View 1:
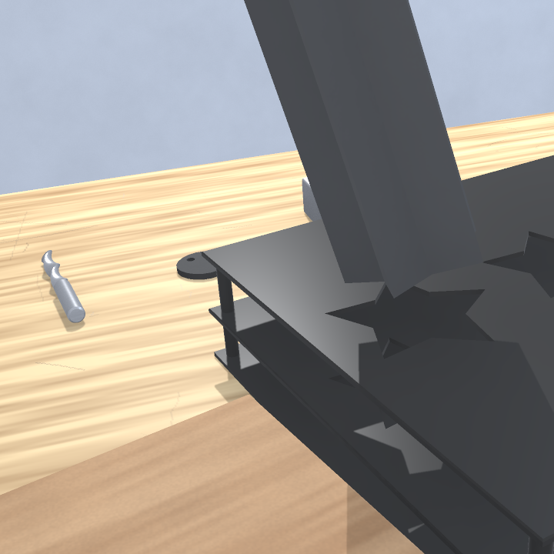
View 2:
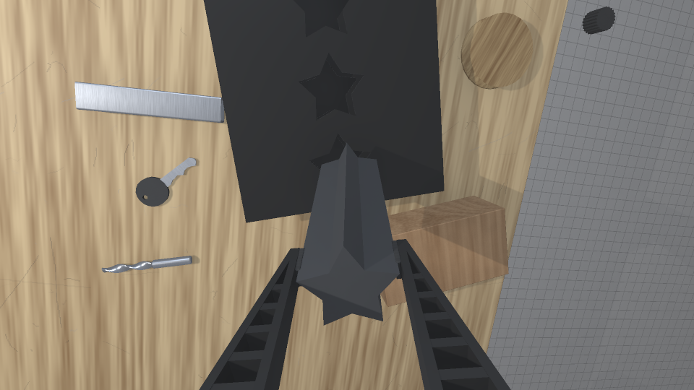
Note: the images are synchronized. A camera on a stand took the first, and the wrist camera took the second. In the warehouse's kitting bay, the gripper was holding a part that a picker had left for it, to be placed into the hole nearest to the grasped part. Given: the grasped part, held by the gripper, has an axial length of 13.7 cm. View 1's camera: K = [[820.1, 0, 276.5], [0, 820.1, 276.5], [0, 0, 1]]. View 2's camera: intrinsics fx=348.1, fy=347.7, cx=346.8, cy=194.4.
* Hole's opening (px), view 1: [414, 313]
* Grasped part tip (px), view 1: [418, 262]
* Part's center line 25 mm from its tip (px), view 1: [391, 181]
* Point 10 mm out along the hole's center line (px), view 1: [414, 283]
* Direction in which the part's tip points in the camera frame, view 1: [0.34, 0.89, 0.31]
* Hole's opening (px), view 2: [341, 166]
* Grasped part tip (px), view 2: [349, 170]
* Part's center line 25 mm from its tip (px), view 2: [349, 183]
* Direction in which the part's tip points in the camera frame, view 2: [0.01, -0.42, 0.91]
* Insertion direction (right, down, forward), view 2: [-0.19, -0.22, 0.96]
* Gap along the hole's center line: 18 mm
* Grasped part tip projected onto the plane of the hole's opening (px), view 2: [345, 166]
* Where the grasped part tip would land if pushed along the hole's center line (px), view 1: [418, 318]

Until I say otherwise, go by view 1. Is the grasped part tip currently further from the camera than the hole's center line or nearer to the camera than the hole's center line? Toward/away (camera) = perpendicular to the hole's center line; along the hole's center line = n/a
Nearer

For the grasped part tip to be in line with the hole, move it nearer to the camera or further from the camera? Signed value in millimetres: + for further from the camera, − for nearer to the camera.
3

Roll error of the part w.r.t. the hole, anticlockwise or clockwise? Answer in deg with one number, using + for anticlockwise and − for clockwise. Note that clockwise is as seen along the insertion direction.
1

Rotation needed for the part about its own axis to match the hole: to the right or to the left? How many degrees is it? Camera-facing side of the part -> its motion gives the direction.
1° left

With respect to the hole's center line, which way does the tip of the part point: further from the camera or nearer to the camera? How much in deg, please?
4° nearer

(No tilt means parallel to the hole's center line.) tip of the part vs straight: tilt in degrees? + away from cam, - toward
-4°

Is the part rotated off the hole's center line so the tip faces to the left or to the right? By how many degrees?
16° right

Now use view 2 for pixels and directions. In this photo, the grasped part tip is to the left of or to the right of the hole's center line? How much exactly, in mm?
3 mm right

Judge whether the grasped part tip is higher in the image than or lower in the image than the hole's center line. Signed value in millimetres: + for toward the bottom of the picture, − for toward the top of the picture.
0
